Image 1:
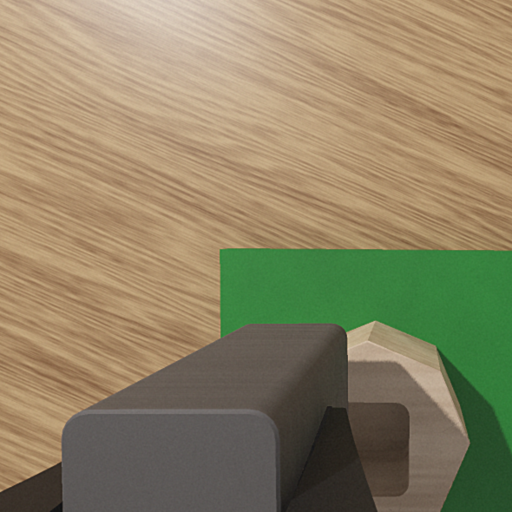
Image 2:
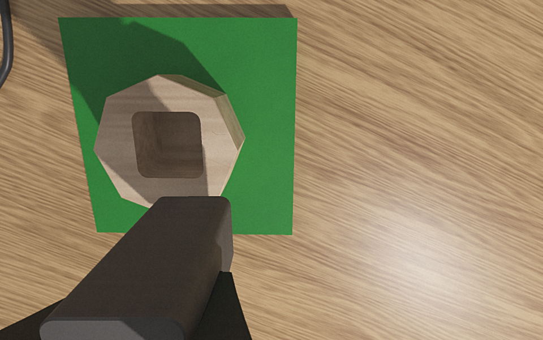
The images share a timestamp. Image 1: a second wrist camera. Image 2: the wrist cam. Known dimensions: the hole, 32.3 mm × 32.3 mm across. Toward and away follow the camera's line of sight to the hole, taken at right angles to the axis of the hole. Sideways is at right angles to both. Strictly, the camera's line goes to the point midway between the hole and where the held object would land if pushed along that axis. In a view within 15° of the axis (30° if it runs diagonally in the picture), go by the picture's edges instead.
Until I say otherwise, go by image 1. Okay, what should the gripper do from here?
Move the held piece 28.3 mm to the right and 22.1 mm away from the viewer. Then guide it straight in.
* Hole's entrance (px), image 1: (361, 449)
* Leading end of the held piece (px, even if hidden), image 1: (292, 378)
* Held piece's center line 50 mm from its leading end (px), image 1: (217, 464)
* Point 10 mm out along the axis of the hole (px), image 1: (357, 464)
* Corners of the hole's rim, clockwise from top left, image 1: (313, 402), (409, 402), (408, 496), (313, 496)
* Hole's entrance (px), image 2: (168, 145)
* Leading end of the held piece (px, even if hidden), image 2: (195, 229)
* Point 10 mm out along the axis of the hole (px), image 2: (160, 150)
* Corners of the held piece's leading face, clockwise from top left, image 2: (156, 196), (229, 196), (233, 260), (164, 260)
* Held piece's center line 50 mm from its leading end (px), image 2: (149, 320)
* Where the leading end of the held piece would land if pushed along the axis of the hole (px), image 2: (208, 207)
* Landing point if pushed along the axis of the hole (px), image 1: (310, 356)
